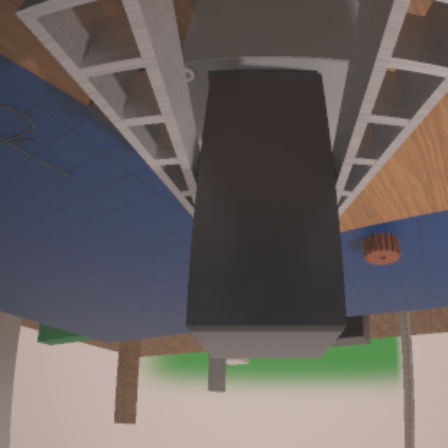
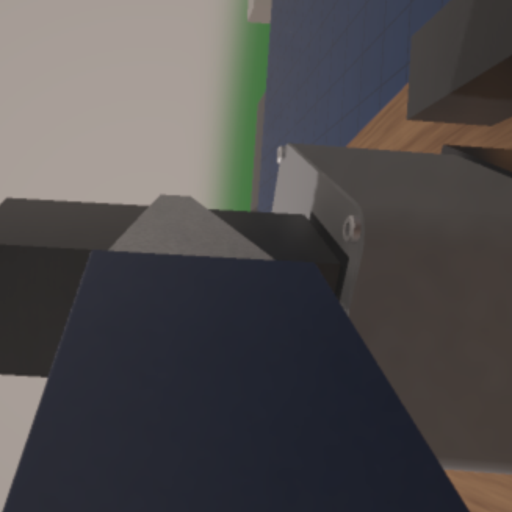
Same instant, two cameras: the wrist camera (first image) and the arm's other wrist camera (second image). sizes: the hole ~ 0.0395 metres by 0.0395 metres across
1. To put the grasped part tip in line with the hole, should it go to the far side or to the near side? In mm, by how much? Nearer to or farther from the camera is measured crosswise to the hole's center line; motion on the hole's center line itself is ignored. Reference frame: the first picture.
0.5 mm to the far side

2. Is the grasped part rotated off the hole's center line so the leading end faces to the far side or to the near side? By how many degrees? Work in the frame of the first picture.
0°

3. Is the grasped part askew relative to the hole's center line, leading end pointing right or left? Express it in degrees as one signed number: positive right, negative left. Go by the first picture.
-1
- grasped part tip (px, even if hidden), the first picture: [266, 107]
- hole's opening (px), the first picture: [263, 107]
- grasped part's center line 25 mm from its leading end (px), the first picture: [266, 152]
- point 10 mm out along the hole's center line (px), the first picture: [262, 124]
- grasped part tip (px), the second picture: [312, 298]
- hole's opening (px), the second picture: [314, 294]
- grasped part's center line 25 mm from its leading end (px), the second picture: [227, 293]
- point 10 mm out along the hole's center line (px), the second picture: [280, 292]
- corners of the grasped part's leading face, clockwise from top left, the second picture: [308, 219], [343, 266], [317, 387], [290, 322]
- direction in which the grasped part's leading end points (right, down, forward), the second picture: [1.00, 0.06, -0.01]
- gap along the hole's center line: 0.5 mm
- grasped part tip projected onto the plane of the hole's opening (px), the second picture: [314, 298]
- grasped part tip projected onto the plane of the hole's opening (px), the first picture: [266, 106]
